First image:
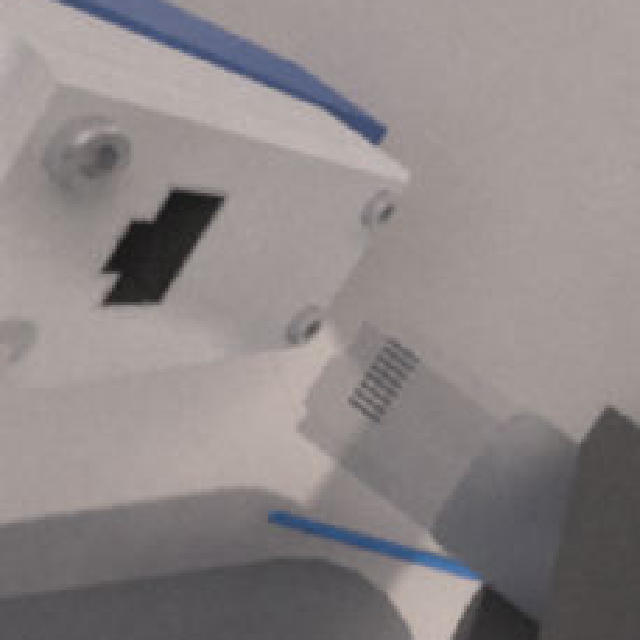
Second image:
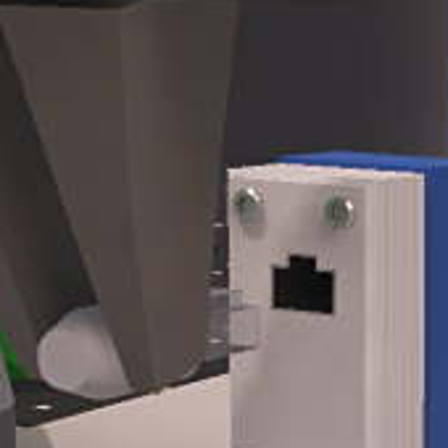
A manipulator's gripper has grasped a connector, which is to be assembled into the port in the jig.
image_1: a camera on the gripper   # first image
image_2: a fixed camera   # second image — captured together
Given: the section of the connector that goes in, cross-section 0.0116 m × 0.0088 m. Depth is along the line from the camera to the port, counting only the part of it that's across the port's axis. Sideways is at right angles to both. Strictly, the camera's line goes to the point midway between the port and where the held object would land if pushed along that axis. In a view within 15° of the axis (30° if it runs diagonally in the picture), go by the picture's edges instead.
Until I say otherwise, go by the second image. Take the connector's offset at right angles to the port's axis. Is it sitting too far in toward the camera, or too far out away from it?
Too far out away from it
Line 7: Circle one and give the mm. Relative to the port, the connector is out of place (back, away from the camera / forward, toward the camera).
Back, away from the camera, 1 mm
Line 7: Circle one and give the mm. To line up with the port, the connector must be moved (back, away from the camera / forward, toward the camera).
Forward, toward the camera, 1 mm
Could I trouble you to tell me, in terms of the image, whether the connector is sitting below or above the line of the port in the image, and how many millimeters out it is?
Below, 3 mm
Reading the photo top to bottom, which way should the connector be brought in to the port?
Toward the top
